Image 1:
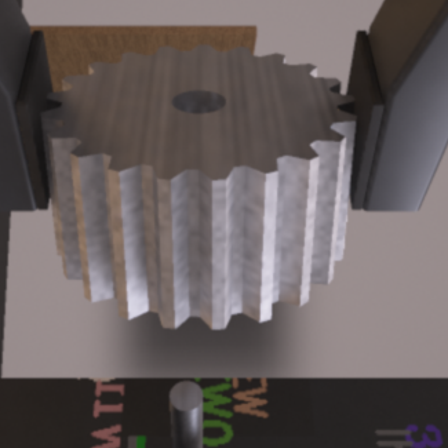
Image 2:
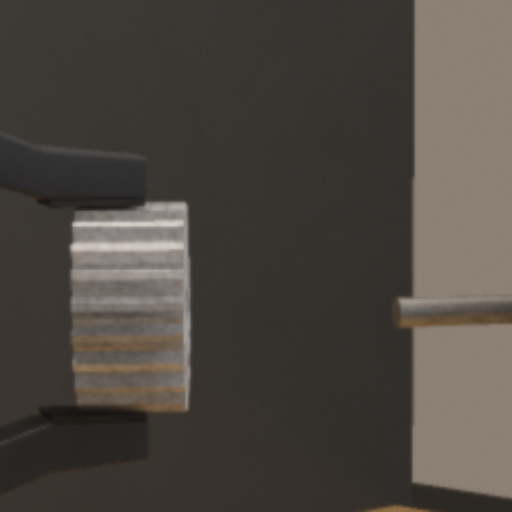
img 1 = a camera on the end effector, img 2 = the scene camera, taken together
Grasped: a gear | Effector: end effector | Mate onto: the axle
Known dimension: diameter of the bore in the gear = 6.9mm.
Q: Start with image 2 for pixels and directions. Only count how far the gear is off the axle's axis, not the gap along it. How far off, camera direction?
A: 1.5 mm too far from the camera.
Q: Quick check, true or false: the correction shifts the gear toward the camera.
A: True
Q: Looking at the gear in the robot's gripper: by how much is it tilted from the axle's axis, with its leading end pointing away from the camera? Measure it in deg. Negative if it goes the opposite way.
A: -16
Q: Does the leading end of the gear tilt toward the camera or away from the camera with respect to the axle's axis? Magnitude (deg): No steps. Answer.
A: toward, 16 degrees
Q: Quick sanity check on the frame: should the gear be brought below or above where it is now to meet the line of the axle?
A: Below
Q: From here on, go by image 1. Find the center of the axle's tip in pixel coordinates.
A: (186, 395)
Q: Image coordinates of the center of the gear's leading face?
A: (200, 236)
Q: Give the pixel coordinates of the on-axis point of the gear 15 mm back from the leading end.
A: (199, 139)
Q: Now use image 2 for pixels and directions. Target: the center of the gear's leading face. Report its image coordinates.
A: (186, 306)
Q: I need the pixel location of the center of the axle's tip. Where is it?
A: (396, 312)
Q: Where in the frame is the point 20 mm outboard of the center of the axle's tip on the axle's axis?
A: (295, 316)
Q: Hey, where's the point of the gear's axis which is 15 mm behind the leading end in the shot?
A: (106, 307)
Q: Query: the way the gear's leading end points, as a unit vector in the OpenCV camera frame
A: [1.00, -0.01, -0.02]
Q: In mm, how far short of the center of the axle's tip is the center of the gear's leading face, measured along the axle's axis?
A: 40.8 mm
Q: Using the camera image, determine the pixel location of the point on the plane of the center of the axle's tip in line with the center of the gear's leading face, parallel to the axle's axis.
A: (393, 299)
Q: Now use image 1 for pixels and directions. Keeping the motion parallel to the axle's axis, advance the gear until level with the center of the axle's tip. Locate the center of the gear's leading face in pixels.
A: (200, 386)
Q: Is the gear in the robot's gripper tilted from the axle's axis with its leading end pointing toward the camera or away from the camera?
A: toward
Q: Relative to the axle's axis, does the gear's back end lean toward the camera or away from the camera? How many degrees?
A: away, 16 degrees
